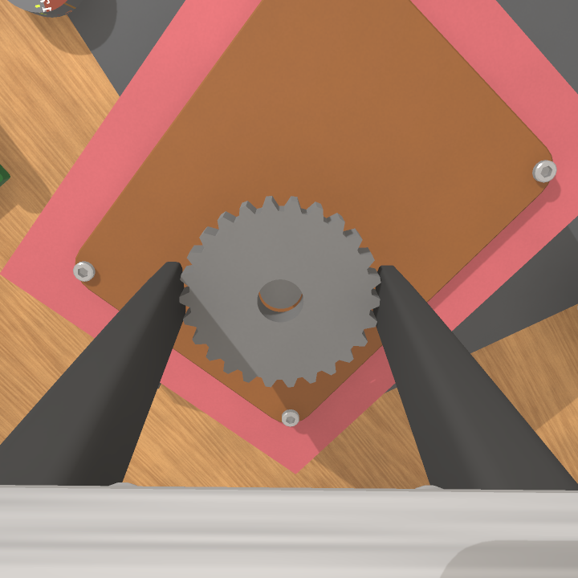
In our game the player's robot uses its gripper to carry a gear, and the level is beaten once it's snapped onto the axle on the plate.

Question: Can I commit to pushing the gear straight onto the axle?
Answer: Yes. It's lined up and straight, so slide it straight on.

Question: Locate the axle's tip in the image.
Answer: [280, 289]

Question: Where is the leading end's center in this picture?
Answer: [280, 291]

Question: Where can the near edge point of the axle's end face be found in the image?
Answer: [281, 269]

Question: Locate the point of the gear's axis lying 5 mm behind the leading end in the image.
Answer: [280, 298]

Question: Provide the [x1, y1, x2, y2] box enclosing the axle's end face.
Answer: [259, 269, 302, 308]

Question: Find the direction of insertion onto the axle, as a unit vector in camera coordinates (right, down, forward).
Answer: [-0.01, -0.35, 0.94]

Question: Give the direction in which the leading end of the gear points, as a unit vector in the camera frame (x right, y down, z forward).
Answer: [0.00, -0.35, 0.93]

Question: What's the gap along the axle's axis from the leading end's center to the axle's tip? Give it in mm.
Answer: 1.9 mm

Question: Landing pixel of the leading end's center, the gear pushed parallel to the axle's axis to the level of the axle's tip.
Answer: [280, 289]

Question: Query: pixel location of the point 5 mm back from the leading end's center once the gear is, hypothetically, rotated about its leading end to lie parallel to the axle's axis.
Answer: [280, 298]

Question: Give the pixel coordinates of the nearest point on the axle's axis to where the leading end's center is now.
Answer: [280, 291]
